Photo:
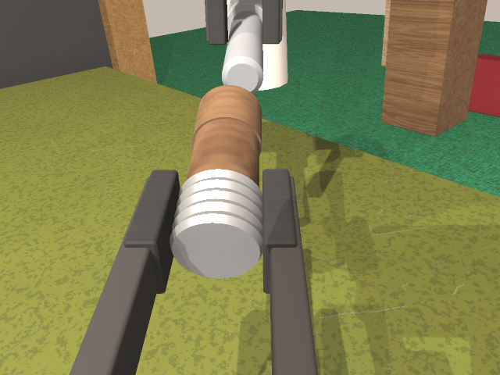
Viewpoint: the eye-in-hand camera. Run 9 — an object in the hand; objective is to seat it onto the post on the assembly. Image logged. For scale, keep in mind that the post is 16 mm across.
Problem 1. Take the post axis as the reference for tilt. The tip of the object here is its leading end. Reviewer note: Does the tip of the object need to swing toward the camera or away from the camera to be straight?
The tip needs to swing 7° away from the camera.
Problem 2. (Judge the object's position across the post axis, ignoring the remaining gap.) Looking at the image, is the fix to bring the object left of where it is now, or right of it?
The fix is to bring it right.
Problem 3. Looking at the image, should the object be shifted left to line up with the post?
No
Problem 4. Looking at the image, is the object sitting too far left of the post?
Yes
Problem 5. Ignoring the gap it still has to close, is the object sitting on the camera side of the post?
No
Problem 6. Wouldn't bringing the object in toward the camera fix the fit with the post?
Yes
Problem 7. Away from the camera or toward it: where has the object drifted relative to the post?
Away from it
